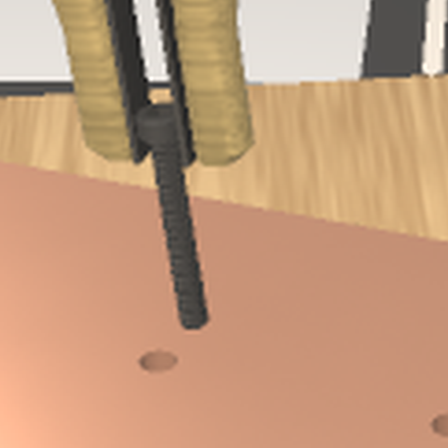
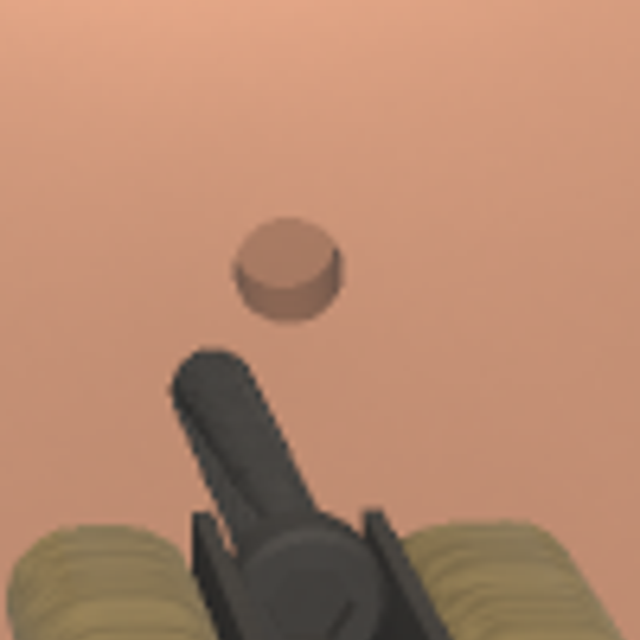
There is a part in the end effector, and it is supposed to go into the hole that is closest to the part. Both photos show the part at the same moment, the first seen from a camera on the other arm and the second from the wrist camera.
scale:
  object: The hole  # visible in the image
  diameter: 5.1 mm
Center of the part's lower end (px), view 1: [194, 323]
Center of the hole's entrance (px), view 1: [158, 361]
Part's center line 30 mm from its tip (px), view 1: [160, 120]
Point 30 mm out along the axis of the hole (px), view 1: [143, 164]
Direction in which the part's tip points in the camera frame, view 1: [0.17, 0.85, 0.50]
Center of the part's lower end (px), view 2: [211, 387]
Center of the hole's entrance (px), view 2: [288, 270]
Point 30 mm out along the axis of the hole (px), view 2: [315, 452]
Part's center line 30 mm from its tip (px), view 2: [306, 596]
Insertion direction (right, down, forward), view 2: [0.07, -0.17, 0.98]
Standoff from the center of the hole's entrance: 4 mm
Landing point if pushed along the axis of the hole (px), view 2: [210, 364]
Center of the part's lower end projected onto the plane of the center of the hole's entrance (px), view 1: [196, 347]
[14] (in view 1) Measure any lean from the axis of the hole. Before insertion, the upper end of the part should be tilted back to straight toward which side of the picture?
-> Right
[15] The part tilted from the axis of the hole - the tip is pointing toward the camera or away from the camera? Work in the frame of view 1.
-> Toward
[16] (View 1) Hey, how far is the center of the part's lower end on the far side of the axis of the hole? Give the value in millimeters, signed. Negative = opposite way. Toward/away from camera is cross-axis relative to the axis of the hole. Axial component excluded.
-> 3
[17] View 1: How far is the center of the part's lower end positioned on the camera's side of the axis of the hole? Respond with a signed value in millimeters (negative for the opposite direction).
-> -3
